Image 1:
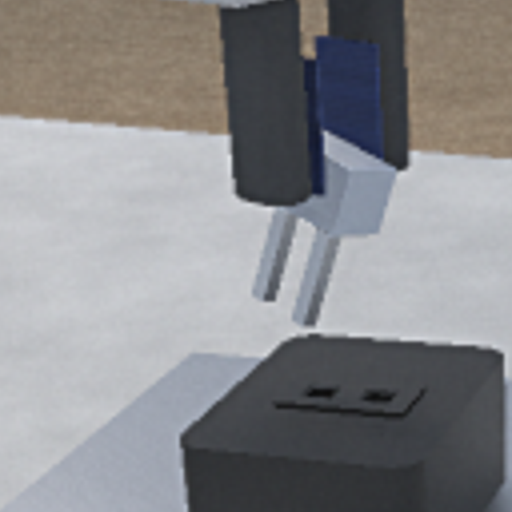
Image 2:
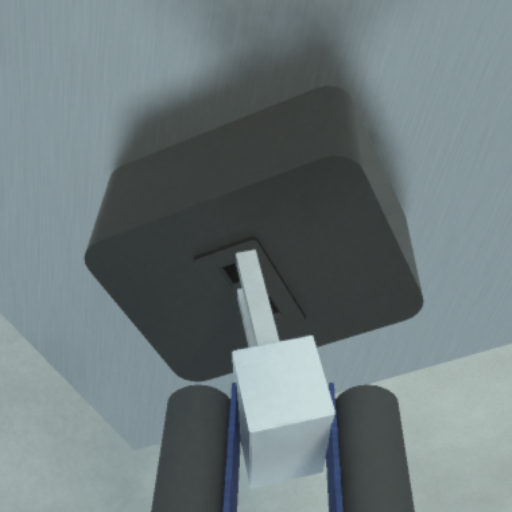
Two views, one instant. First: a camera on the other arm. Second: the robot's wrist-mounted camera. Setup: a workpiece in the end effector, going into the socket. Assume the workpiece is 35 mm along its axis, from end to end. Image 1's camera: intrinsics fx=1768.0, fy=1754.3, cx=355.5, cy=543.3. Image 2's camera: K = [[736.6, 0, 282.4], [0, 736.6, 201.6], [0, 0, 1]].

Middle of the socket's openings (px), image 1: (349, 393)
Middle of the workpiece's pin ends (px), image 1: (282, 310)
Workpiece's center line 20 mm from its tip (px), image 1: (309, 217)
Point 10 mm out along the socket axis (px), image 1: (346, 345)
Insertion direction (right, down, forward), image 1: [0.05, 0.89, 0.45]
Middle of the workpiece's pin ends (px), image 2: (246, 275)
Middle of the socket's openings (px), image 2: (251, 292)
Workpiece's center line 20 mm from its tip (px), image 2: (269, 370)
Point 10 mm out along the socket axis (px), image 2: (249, 327)
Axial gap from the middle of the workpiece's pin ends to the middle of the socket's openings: 13.4 mm
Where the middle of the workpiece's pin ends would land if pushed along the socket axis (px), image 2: (248, 230)
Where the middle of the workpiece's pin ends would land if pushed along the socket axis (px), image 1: (287, 373)
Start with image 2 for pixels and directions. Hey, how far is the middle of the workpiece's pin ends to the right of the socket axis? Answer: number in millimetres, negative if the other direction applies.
-1.2
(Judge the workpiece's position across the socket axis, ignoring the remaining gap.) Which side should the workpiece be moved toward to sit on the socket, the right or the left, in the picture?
right
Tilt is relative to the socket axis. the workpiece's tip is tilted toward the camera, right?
yes
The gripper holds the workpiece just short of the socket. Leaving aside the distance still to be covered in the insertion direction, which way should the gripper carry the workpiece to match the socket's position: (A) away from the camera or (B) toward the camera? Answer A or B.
A
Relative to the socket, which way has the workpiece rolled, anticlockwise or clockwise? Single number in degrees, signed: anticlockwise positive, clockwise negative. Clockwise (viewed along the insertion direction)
-24.4
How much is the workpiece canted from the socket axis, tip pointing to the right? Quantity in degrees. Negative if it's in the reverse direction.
-14.2
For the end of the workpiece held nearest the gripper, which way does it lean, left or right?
right
